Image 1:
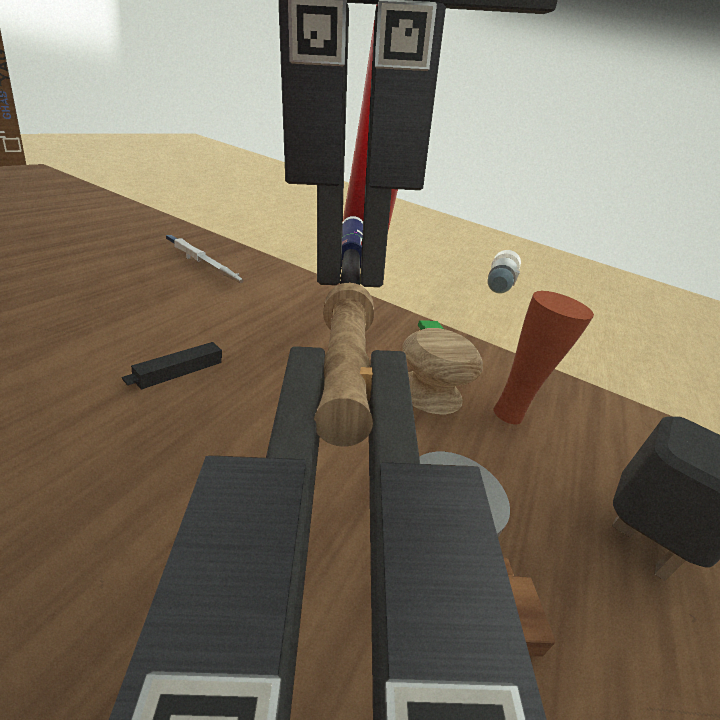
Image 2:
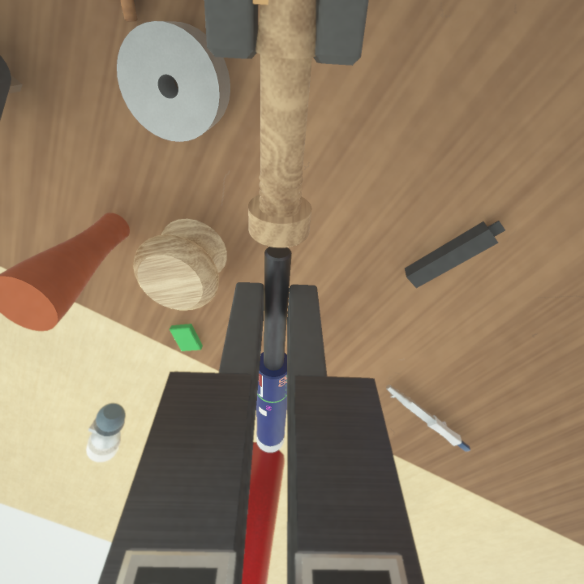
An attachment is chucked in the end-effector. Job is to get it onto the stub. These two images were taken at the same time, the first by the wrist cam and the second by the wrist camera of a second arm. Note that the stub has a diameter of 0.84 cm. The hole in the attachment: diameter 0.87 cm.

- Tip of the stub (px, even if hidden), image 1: (349, 296)
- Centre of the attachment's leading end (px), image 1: (349, 305)
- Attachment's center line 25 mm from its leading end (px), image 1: (347, 334)
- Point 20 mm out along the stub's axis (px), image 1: (348, 316)
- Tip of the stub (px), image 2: (278, 251)
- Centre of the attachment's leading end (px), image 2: (279, 230)
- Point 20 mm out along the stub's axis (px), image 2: (280, 191)
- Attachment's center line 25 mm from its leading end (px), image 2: (282, 146)
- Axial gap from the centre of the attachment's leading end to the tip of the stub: 0.0067 m
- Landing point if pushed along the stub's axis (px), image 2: (278, 248)
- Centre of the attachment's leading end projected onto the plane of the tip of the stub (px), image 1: (349, 299)
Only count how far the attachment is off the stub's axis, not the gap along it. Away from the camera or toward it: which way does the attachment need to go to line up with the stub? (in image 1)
toward
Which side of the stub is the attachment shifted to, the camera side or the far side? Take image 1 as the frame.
The far side, 1.3 mm.
